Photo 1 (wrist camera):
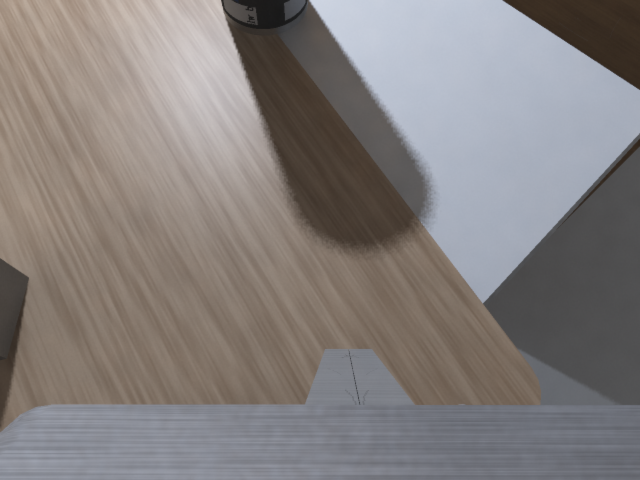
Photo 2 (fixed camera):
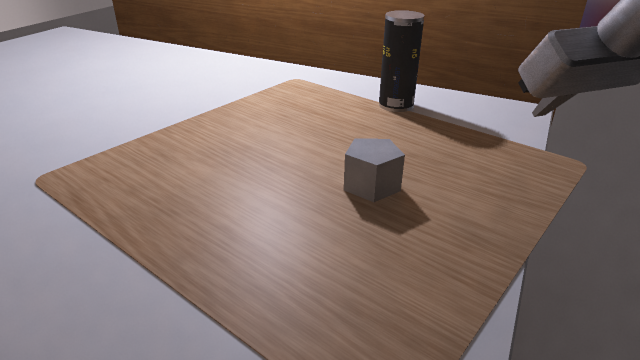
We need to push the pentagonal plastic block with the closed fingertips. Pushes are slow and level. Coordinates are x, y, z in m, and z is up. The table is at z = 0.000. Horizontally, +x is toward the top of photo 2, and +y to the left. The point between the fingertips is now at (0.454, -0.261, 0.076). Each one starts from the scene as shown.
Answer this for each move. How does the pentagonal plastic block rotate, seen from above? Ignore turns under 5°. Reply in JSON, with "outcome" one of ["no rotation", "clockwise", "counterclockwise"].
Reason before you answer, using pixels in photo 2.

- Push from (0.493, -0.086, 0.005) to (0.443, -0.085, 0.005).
Center of mass: (372, 168)
Path: (367, 153) to (371, 174)
The line of the push goes through the center of mass.
That leaves almost no lever to turn it.
Answer: {"outcome": "no rotation"}

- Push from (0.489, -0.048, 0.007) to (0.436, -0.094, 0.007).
Center of mass: (372, 168)
Path: (336, 154) to (379, 176)
Looking along the push, its line passes 0.012 m left of the center of mass.
Pushing on the left turns it clockwise.
Answer: {"outcome": "clockwise"}

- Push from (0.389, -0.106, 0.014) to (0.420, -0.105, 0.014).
Center of mass: (372, 168)
Path: (396, 194) to (391, 178)
Looking along the push, its line passes 0.019 m right of the center of mass.
Pushing on the right turns it counterclockwise.
Answer: {"outcome": "counterclockwise"}
